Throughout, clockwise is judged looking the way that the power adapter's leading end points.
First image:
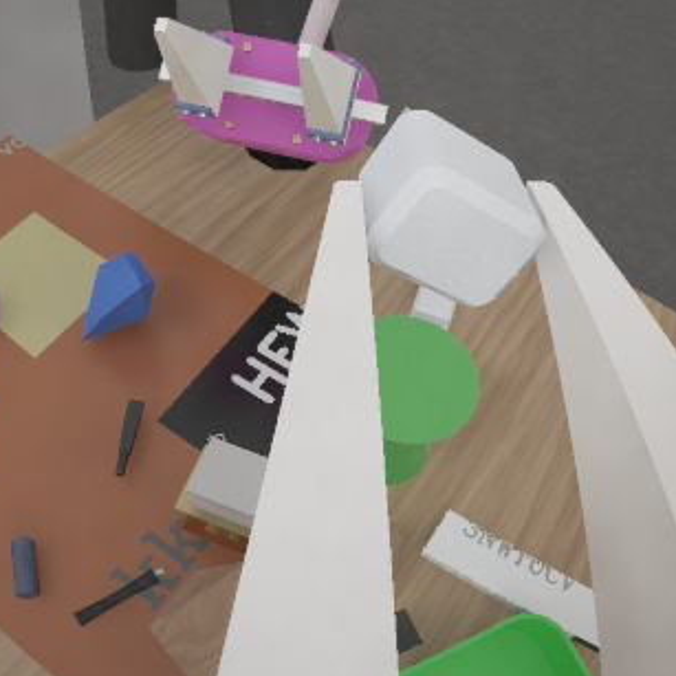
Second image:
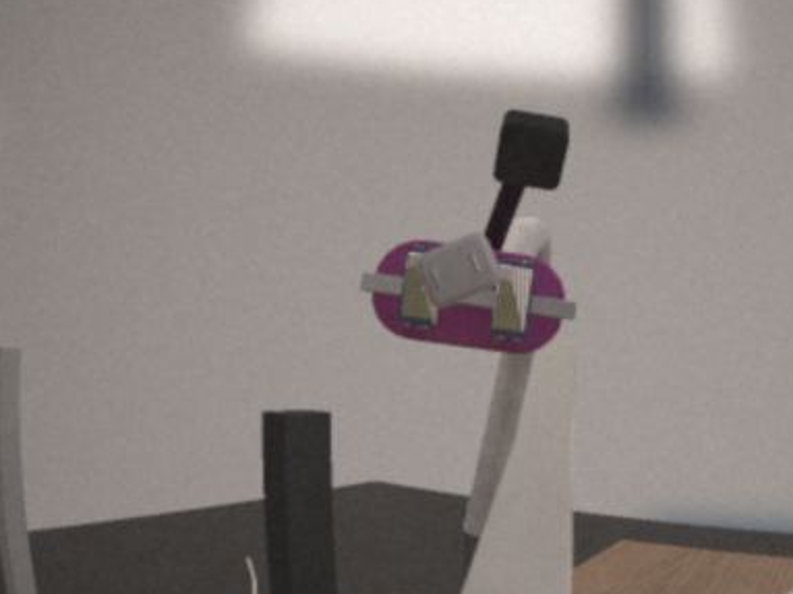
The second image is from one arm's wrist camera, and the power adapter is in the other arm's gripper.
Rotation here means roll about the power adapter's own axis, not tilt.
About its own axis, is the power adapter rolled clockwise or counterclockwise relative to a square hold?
clockwise
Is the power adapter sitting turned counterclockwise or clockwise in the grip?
clockwise
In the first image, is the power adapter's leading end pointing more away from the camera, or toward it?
away
